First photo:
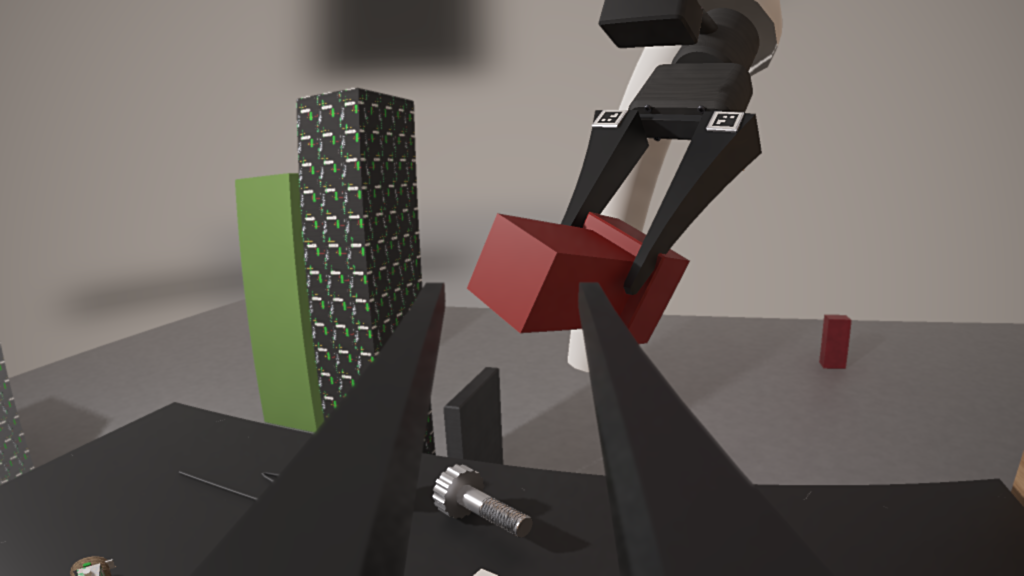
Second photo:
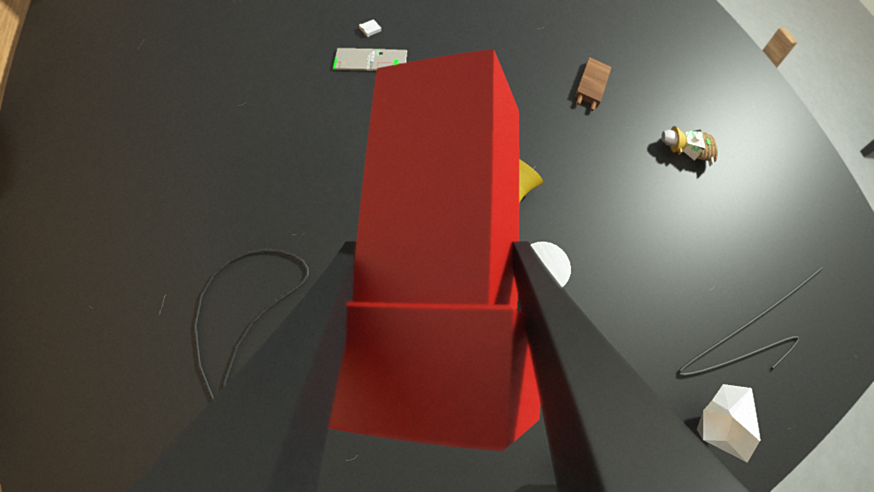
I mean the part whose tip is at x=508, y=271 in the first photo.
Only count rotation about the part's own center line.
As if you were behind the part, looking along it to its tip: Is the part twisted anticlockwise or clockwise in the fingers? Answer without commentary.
anticlockwise
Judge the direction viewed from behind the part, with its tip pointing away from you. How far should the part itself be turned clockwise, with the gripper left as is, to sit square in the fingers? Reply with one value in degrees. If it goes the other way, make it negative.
20
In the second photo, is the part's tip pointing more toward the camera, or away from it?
away
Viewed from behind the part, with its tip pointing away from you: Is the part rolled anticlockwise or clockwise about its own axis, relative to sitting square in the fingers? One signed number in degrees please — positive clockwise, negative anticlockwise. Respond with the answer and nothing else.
-20
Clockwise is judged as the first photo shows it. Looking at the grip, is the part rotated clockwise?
yes
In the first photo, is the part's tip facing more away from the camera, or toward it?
toward
